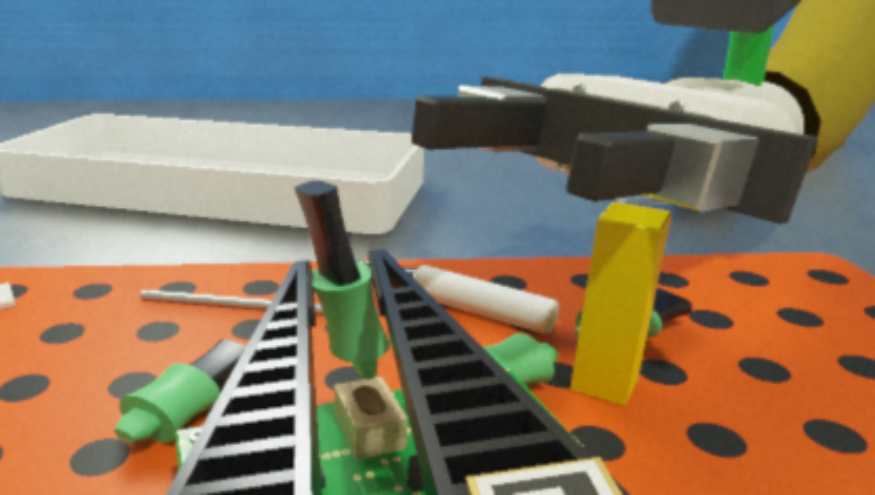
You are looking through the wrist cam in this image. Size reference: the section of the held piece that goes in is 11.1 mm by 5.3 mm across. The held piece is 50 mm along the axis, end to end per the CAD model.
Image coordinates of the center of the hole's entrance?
(369, 399)
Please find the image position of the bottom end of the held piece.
(367, 373)
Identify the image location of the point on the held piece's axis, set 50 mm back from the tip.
(314, 187)
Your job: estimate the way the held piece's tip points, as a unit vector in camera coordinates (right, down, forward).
[0.24, 0.90, 0.35]
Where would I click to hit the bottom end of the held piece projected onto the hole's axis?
(369, 388)
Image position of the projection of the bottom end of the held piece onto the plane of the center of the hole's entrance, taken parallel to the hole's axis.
(367, 384)
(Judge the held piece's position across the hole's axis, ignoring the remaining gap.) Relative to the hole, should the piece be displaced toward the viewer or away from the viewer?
Toward the viewer
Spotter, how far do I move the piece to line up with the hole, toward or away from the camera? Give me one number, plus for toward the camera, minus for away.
+7 mm
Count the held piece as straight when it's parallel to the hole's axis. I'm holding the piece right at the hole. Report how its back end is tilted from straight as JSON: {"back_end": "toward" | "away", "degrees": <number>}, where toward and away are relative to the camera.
{"back_end": "away", "degrees": 4}
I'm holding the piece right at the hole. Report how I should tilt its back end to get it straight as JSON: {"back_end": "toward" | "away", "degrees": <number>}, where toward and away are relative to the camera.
{"back_end": "toward", "degrees": 4}
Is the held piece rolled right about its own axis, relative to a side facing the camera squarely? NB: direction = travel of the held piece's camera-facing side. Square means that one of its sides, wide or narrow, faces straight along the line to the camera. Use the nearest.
Yes
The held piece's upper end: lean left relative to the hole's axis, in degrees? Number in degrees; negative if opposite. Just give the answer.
14
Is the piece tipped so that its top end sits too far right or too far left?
left
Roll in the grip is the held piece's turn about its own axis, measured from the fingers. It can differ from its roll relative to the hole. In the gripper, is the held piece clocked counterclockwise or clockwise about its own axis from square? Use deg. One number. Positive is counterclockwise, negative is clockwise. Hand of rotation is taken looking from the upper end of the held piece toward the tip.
20
